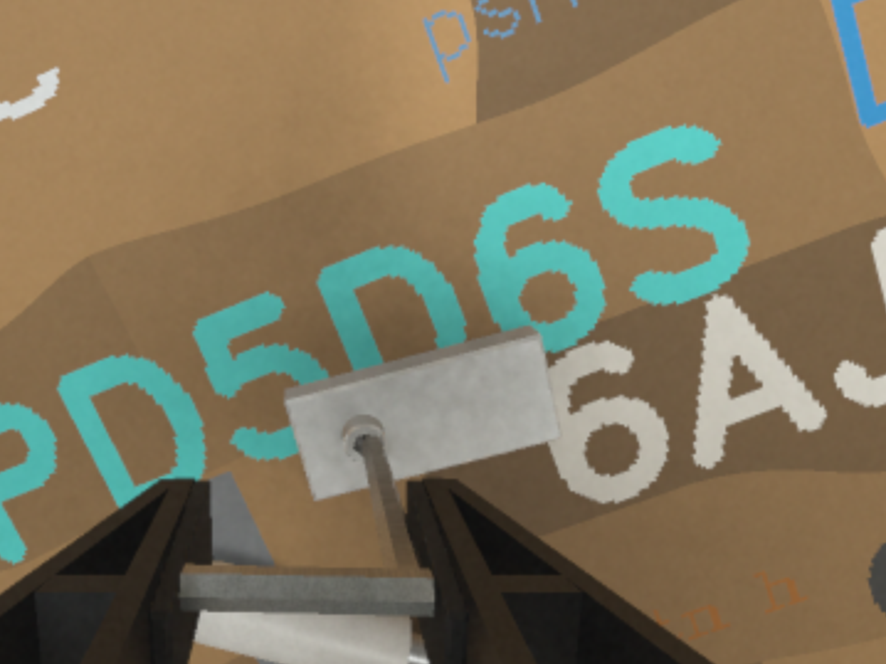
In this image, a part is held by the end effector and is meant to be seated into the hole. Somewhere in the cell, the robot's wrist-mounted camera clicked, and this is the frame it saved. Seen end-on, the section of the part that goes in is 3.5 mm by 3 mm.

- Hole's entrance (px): (365, 445)
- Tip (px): (372, 444)
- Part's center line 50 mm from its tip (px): (406, 580)
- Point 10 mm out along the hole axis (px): (371, 474)
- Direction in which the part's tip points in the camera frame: [0.04, 0.00, 1.00]
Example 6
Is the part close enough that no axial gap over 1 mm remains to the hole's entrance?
Yes
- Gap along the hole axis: 0.4 mm
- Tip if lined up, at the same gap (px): (365, 446)
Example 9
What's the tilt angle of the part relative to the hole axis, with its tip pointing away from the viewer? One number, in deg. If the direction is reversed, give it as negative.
12
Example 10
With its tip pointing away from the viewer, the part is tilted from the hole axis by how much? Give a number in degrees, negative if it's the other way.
12
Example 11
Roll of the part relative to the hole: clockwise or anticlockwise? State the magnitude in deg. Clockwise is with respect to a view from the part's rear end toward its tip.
Can't tell exactly from this view: somewhere between 38° clockwise and 9° clockwise. I'd look again from closer, or from another side.
